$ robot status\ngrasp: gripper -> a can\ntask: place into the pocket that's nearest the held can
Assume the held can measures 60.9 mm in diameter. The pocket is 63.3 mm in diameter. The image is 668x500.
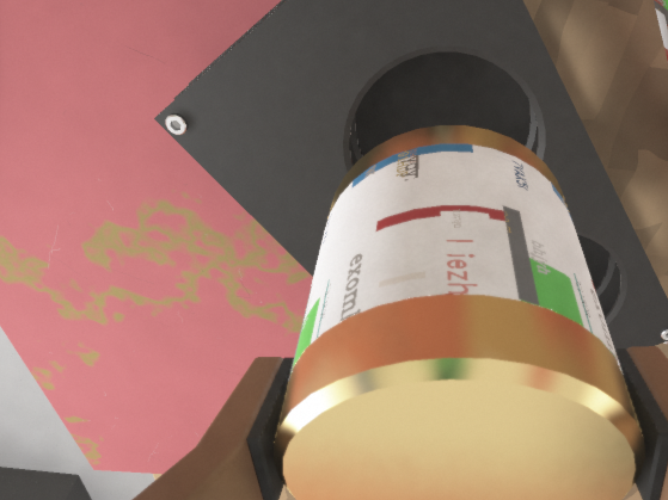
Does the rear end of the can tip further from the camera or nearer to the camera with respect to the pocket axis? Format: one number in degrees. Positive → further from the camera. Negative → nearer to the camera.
3
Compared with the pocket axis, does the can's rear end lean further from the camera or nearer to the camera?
Further
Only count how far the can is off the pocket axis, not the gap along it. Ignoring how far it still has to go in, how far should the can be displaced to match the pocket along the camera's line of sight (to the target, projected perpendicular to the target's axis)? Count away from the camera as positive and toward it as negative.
+2 mm
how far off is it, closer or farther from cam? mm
closer, 2 mm
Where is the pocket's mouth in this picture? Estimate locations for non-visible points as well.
[442, 153]
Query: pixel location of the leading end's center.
[445, 233]
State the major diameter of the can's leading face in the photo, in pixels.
220
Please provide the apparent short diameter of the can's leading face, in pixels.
179
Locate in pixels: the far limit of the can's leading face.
[448, 310]
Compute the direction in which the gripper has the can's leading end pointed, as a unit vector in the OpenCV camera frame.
[0.04, -0.70, 0.71]
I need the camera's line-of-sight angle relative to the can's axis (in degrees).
36
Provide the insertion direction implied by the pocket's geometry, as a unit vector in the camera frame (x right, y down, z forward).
[0.04, -0.67, 0.74]
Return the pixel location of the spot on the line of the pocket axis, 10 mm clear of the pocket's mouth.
[443, 167]
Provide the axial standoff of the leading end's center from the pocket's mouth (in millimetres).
51
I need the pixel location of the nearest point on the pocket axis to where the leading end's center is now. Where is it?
[445, 239]
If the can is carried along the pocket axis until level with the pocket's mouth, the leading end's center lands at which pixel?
[443, 148]
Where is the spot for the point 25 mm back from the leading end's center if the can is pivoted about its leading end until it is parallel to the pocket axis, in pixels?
[447, 294]
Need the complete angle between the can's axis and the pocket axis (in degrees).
3
